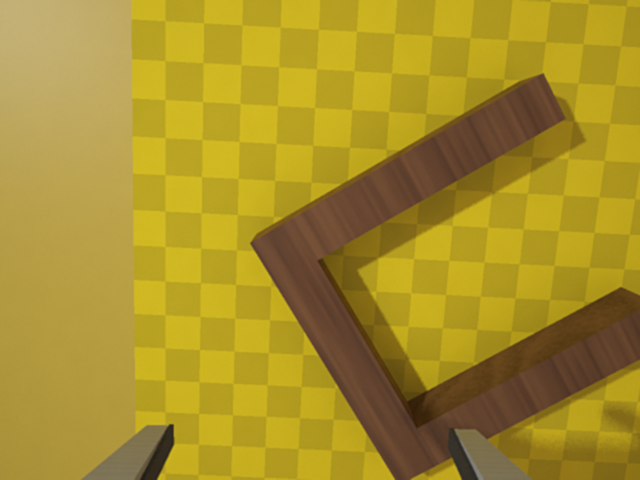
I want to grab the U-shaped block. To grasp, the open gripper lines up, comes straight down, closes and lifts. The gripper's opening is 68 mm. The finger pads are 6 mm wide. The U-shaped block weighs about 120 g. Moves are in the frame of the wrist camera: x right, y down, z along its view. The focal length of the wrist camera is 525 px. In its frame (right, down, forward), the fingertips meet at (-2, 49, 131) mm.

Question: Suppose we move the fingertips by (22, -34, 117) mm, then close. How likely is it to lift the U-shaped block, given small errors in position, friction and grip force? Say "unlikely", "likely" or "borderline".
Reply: unlikely
